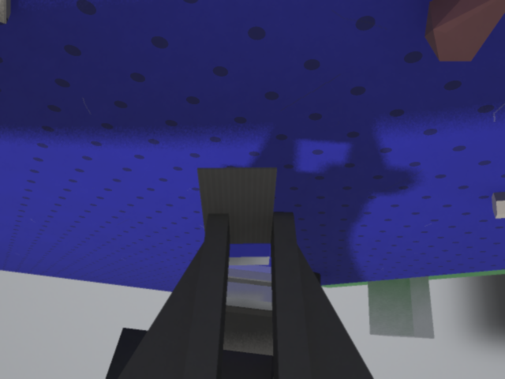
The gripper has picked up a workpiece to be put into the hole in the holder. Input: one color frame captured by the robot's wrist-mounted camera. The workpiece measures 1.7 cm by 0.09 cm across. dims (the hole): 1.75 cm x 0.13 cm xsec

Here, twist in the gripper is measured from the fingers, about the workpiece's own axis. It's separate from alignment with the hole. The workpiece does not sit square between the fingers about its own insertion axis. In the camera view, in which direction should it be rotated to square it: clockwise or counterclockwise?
Clockwise
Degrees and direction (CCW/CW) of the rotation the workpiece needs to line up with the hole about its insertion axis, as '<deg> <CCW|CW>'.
7 CW
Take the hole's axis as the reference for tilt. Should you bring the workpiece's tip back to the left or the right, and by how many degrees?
The left, 3°
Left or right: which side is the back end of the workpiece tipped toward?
Left
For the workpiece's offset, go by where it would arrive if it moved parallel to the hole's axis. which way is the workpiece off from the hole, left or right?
left
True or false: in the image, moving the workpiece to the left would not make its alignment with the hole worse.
False
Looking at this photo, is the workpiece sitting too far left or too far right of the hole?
It's sitting too far left.
